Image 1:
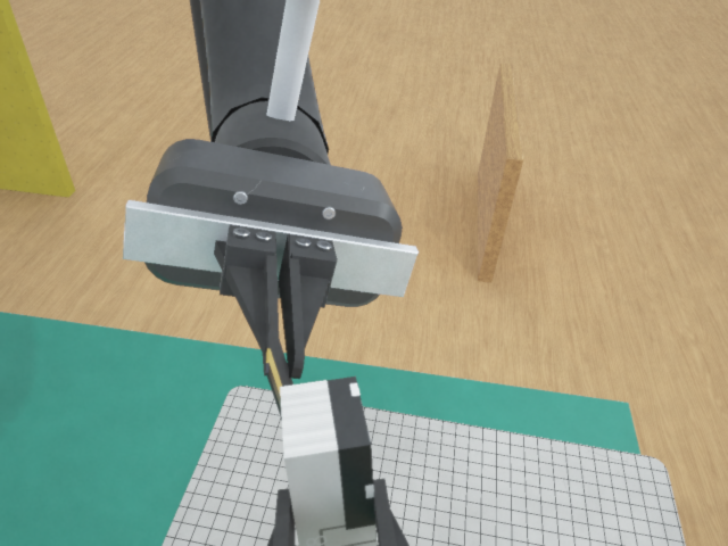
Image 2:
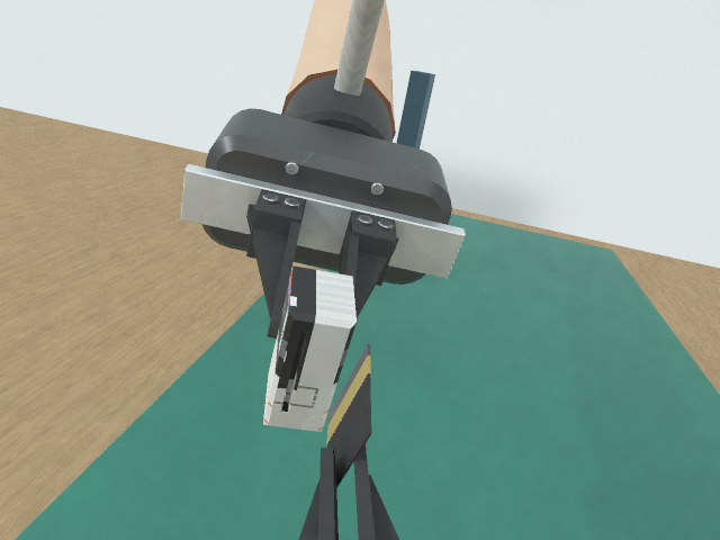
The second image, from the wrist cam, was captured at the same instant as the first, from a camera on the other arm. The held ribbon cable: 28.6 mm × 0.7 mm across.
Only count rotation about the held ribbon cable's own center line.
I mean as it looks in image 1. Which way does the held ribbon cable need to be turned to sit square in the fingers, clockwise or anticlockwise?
Clockwise
